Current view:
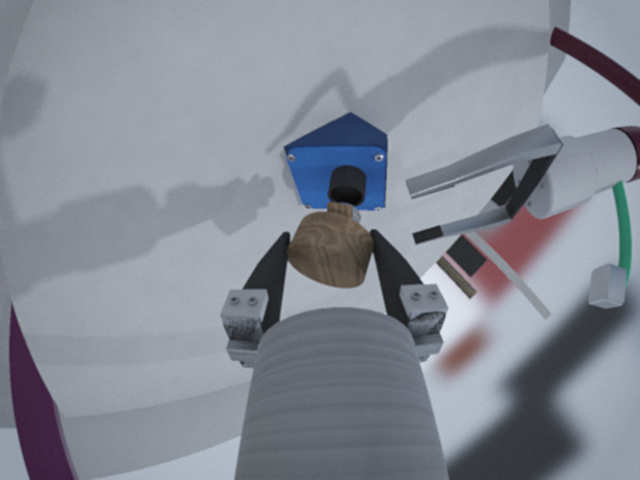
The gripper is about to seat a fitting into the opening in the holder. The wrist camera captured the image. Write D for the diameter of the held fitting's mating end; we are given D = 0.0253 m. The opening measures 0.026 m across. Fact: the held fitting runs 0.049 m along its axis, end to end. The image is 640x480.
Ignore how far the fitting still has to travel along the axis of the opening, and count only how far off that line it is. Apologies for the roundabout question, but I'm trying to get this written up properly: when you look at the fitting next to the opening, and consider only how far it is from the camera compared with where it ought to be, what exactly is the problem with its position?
It's too close to the camera

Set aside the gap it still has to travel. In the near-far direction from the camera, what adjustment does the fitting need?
Move it farther from the camera.

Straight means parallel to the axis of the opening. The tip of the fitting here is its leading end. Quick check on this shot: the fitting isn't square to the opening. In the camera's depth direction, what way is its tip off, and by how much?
Away from the camera, 3°

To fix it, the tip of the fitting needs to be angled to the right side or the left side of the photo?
It needs to be angled to the left side.

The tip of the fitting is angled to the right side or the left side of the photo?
It is angled to the right side.

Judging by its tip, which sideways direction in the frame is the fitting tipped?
Right
